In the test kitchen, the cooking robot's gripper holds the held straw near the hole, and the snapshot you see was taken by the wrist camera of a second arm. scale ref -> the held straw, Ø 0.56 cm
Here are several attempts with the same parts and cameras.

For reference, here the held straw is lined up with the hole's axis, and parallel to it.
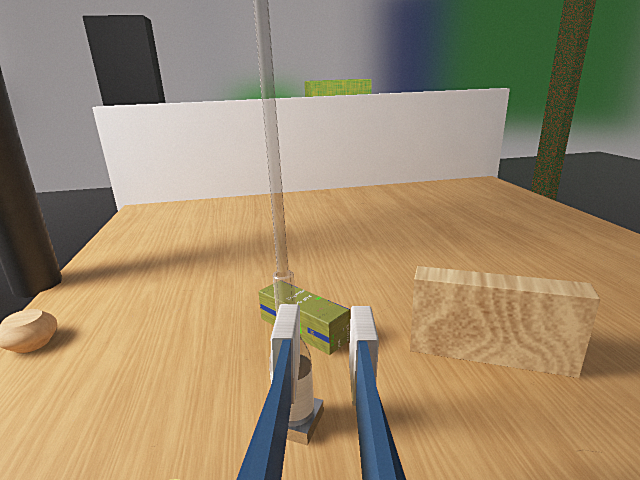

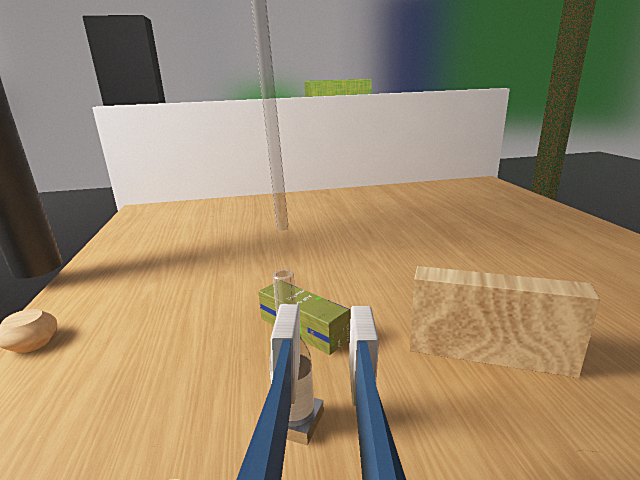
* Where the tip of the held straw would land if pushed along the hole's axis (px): (286, 273)

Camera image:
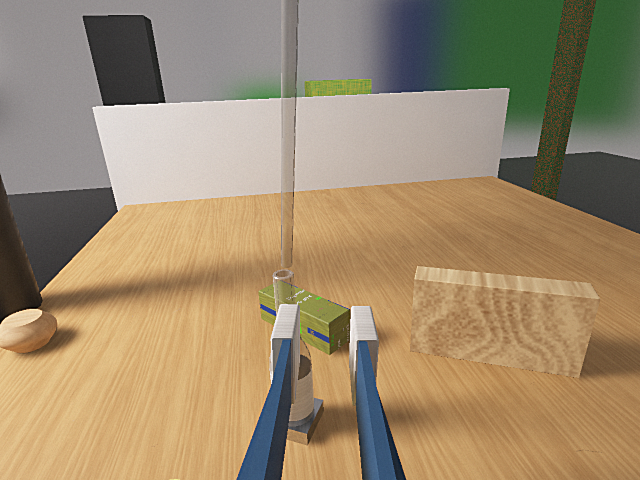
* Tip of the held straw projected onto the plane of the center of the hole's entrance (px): (287, 273)

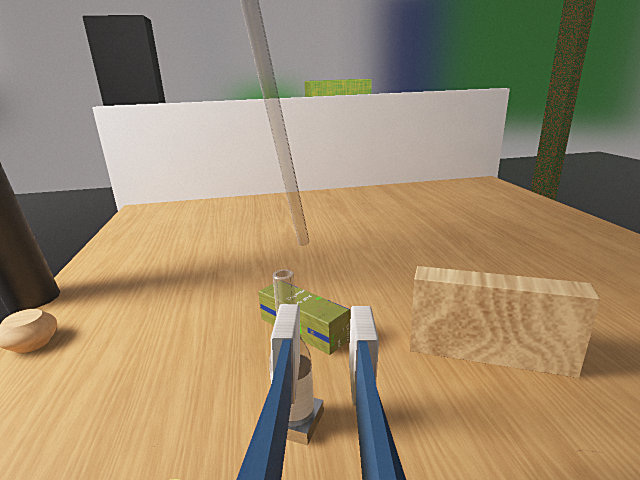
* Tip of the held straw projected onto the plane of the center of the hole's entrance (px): (305, 268)

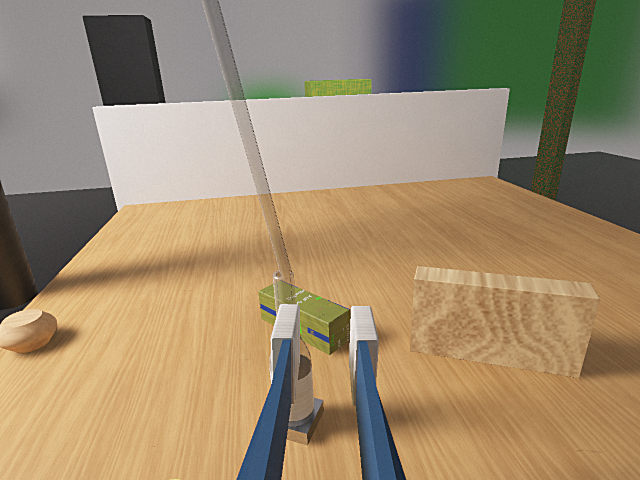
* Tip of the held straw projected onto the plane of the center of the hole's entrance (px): (286, 276)

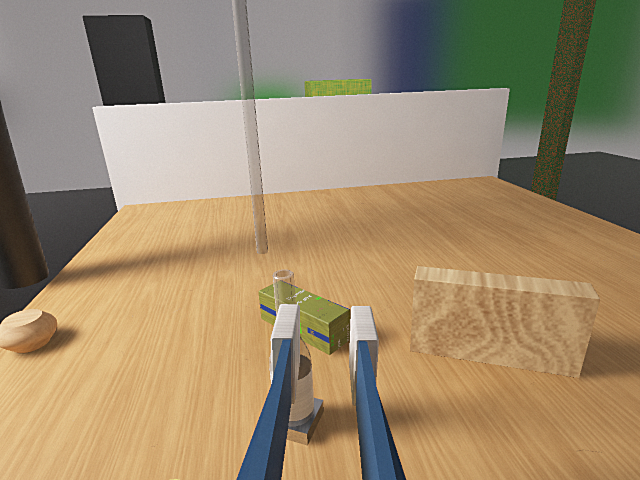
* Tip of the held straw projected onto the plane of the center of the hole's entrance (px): (264, 268)

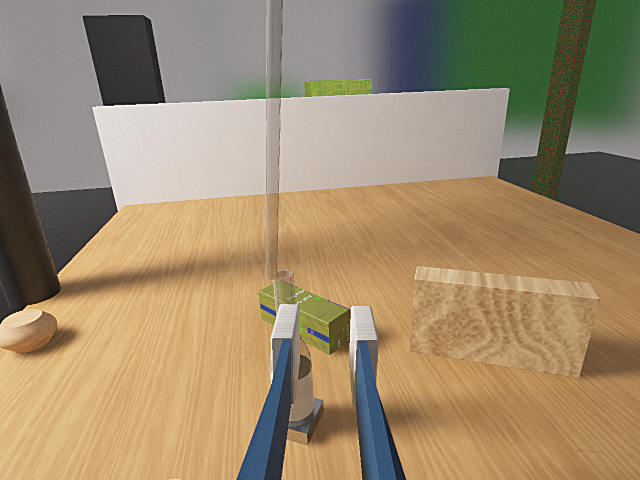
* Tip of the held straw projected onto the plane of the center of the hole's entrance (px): (271, 279)

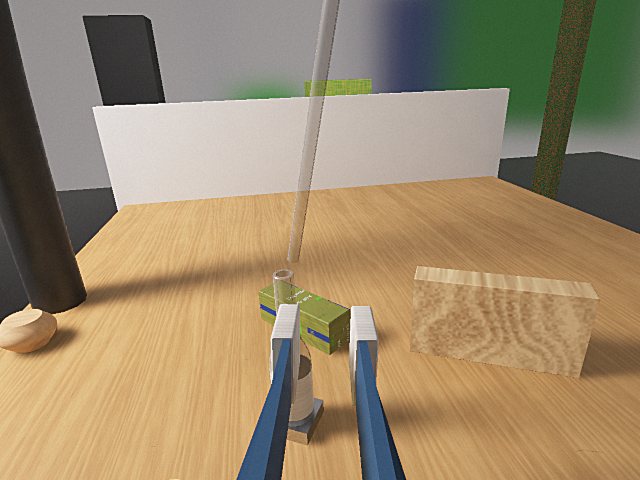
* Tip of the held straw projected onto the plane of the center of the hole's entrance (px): (293, 269)
